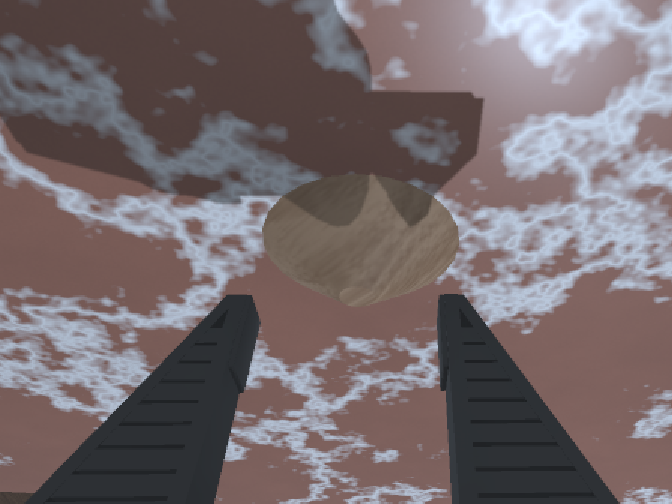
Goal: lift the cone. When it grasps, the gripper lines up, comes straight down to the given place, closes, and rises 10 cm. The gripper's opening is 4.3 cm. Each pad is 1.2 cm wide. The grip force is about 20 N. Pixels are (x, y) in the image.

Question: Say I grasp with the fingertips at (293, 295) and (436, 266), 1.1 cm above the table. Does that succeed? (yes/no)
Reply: no
